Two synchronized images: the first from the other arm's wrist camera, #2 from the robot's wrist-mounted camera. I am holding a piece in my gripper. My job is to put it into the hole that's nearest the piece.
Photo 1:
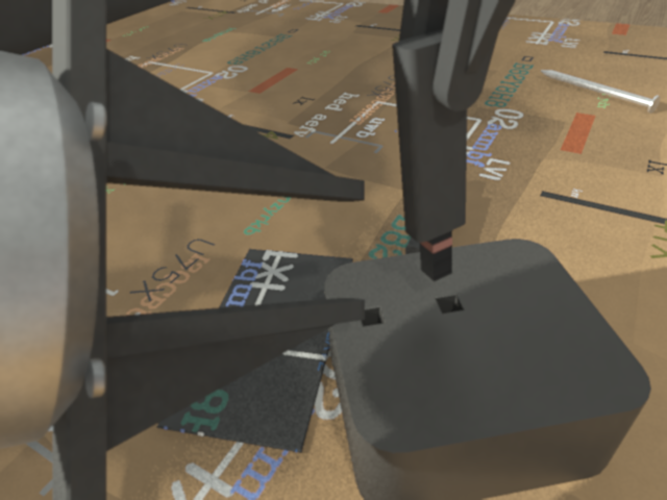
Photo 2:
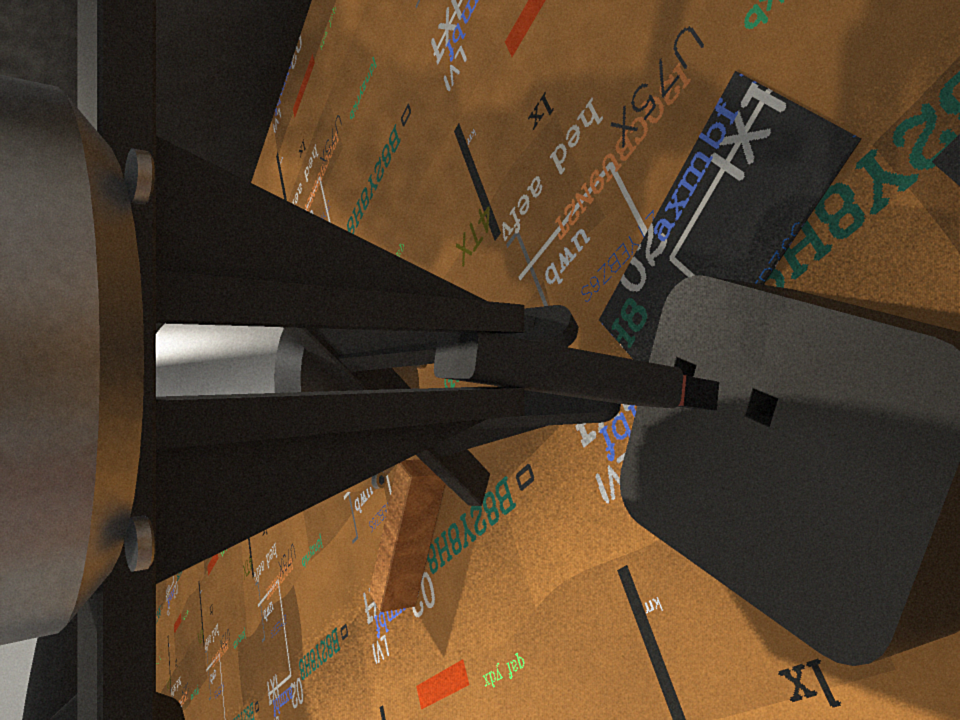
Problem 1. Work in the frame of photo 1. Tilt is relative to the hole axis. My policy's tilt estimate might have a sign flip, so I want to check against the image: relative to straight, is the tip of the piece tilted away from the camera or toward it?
The tip is tilted toward the camera.

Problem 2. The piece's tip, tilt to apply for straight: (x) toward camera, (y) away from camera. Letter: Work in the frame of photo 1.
y

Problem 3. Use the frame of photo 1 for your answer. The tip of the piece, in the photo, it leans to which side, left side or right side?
right

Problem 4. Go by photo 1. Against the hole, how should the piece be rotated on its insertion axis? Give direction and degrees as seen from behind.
Clockwise 18°

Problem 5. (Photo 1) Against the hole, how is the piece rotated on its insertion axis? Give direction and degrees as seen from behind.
Anticlockwise 18°

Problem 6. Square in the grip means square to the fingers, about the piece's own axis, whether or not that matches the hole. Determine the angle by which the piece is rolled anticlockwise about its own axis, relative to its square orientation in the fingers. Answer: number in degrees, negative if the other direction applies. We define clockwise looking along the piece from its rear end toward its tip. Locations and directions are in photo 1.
0
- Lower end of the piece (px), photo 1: (436, 272)
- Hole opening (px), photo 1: (449, 303)
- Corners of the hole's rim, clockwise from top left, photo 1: (435, 297), (456, 294), (464, 310), (442, 313)
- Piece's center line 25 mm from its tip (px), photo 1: (434, 191)
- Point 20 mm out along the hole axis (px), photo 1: (456, 250)
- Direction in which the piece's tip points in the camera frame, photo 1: [0.14, 0.80, 0.58]
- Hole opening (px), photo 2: (760, 407)
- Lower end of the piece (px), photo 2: (707, 395)
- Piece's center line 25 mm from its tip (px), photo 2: (615, 380)
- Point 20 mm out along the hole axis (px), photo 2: (697, 407)
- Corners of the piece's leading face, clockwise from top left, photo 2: (697, 381), (720, 381), (717, 410), (695, 409)
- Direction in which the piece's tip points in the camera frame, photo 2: [0.86, 0.14, 0.49]
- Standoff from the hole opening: 12 mm
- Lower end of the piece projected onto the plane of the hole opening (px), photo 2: (745, 396)
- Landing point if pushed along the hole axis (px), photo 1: (433, 304)
